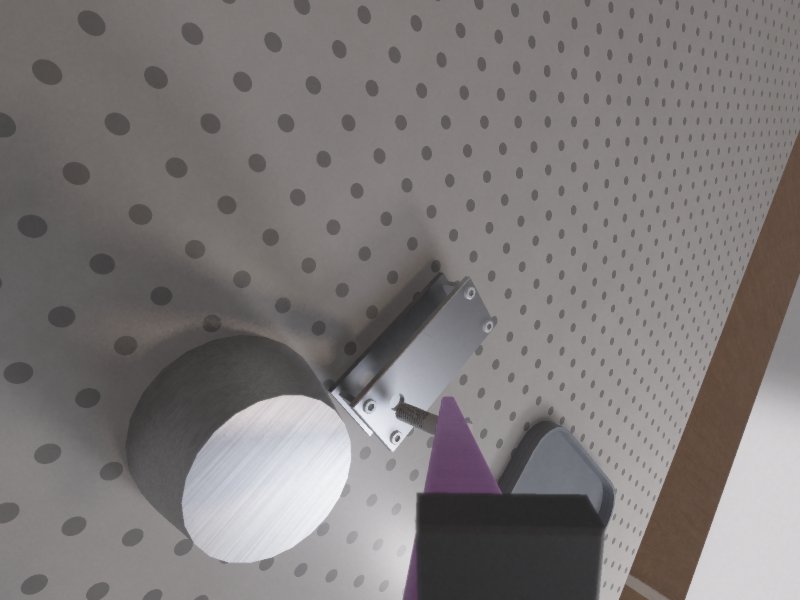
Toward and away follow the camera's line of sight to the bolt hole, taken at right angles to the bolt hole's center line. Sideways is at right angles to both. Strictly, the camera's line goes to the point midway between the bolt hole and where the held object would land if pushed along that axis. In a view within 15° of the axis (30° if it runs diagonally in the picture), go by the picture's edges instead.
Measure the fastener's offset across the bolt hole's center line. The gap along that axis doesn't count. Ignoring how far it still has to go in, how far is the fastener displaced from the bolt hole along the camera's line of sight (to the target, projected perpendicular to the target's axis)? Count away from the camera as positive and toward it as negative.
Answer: -2.5 mm
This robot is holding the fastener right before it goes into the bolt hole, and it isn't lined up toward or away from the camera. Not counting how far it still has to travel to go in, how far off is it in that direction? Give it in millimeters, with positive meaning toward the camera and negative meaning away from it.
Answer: +2.5 mm
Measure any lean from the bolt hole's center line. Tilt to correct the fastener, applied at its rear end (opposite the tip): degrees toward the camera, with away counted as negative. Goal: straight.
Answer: 6°
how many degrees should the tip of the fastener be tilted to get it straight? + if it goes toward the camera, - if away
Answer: -6°
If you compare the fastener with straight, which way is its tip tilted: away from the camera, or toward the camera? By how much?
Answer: Toward the camera, 6 degrees
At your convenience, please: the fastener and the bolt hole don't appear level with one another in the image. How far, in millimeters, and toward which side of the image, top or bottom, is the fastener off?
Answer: Toward the bottom, 2.4 mm
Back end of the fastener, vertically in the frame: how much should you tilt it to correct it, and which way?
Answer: 6°, down
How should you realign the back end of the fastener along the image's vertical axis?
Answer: Tilt it down
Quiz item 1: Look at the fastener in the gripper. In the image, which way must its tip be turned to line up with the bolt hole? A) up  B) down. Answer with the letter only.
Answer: A
